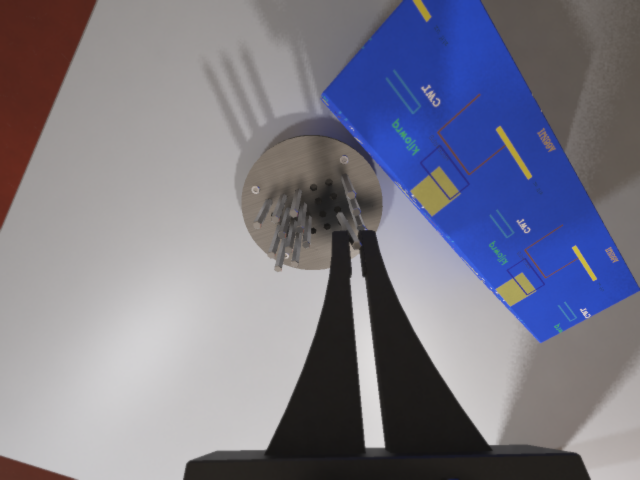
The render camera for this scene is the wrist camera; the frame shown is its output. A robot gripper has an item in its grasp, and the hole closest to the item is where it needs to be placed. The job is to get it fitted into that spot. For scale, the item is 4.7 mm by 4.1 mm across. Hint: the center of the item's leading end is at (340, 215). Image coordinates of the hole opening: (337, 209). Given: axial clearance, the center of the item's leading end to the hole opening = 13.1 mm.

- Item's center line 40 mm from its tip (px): (355, 243)
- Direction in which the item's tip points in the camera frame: [-0.11, -0.41, 0.91]
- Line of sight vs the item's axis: 22 deg
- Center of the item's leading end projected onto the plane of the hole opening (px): (338, 208)
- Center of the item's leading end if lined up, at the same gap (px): (339, 217)
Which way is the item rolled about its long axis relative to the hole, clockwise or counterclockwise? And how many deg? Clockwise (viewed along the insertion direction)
Hard to tell from this view: probably between 32 deg clockwise and 2 deg counterclockwise. I'd look again from closer, or from another side.
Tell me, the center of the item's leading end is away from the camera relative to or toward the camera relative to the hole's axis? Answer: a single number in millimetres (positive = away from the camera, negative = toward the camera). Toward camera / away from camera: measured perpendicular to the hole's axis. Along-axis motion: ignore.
-0.9
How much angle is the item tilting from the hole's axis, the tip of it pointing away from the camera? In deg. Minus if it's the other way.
1
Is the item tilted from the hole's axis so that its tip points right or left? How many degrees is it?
Left, 6 deg
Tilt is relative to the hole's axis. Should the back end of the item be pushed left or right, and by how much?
Left, 6°
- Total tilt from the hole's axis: 6 deg
